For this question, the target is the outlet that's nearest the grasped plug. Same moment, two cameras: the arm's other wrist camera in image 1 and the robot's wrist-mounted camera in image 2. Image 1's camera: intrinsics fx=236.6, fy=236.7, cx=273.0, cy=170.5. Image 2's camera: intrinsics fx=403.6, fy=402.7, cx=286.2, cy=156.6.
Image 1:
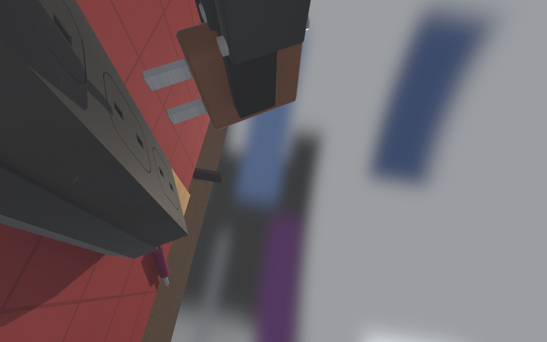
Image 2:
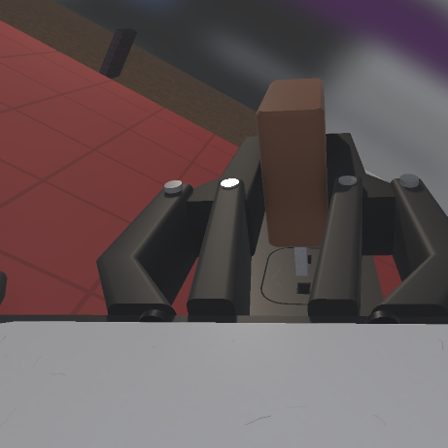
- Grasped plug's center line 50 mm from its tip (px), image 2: (295, 131)
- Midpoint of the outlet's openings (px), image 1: (130, 126)
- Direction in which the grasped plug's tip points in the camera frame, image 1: [-0.91, 0.38, -0.17]
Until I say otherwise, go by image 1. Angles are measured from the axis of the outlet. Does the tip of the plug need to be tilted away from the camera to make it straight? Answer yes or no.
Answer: no
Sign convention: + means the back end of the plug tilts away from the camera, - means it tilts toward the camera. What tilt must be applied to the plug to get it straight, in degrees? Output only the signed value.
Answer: +3
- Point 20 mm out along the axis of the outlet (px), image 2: (304, 230)
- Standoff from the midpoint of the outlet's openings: 15.8 mm
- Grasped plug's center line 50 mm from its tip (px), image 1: (265, 65)
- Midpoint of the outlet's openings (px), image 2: (304, 272)
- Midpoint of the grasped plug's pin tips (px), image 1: (158, 101)
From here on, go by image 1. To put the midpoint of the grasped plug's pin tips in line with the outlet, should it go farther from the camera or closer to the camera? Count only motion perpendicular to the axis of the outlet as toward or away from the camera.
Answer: Farther
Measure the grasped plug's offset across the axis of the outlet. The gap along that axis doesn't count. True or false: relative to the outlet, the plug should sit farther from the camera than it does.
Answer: True
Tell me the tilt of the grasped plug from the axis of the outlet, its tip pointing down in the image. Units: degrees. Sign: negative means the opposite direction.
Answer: 6
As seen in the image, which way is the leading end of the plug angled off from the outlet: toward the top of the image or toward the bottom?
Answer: bottom
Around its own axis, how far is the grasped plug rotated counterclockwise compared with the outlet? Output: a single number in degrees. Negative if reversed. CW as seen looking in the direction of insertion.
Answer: 0
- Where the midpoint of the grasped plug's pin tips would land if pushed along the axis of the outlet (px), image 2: (303, 287)
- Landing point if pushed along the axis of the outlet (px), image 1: (118, 110)
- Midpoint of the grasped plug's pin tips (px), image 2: (303, 252)
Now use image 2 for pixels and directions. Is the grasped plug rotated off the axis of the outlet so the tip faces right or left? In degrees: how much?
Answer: Right, 3°
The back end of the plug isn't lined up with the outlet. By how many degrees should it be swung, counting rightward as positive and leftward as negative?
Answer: +3°
